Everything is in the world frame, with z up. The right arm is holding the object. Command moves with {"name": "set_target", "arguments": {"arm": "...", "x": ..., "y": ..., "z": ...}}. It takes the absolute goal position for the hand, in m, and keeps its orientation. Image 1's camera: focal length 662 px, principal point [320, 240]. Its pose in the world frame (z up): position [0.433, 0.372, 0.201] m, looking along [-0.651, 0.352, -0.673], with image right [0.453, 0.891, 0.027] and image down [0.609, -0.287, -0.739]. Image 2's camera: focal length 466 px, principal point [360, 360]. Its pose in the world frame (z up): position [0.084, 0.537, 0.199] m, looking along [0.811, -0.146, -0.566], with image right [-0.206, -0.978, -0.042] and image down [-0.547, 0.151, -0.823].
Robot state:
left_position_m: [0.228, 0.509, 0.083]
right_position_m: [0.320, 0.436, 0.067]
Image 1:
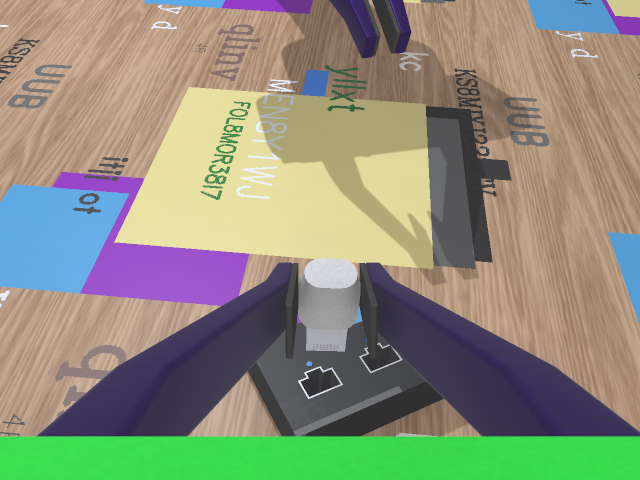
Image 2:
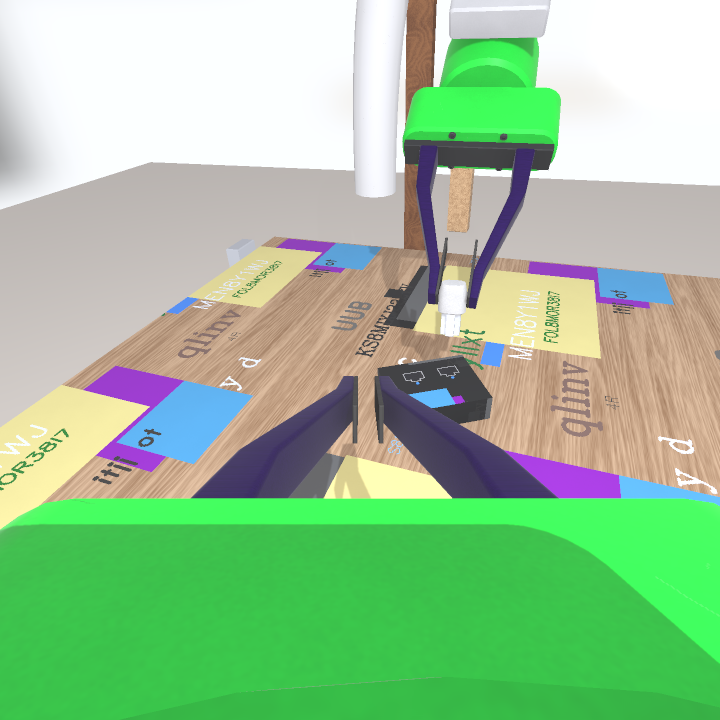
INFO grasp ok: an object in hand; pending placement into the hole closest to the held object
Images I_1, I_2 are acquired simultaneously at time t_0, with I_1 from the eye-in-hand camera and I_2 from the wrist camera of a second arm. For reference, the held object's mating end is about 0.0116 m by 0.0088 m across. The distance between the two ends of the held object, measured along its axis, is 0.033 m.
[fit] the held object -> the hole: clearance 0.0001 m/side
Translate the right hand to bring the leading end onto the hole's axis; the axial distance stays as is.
{"name": "set_target", "arguments": {"arm": "right", "x": 0.316, "y": 0.437, "z": 0.067}}
